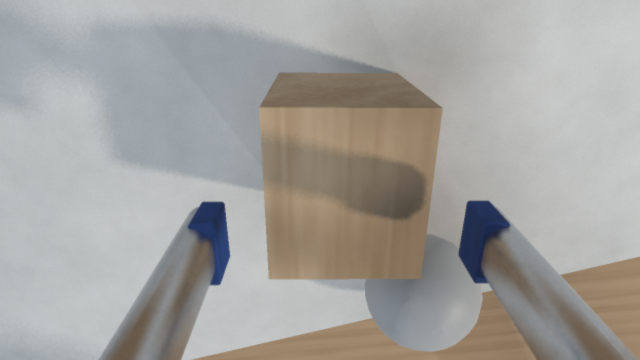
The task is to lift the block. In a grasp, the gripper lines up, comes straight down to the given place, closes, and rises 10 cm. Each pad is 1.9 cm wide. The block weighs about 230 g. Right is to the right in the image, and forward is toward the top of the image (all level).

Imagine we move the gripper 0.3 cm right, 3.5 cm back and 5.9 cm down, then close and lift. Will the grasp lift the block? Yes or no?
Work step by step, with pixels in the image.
Open fingertips: (262, 229) and (418, 229)
Their height above the table: 4.0 cm
Way in: clear.
The fingers overlap it by 4.2 cm from their tips.
Width at the pads: 6.2 cm
Once gripped, the pads press on it head-on.
Weight: about 230 g
Center of mass: (341, 163), 3.5 cm horizontally from the middle of where it's gripped
The pads can hold that.
Answer: Yes

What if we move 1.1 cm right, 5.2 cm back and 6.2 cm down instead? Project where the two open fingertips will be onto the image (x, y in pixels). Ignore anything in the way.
(280, 254) and (428, 253)

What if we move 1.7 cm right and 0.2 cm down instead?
(279, 227) and (510, 226)
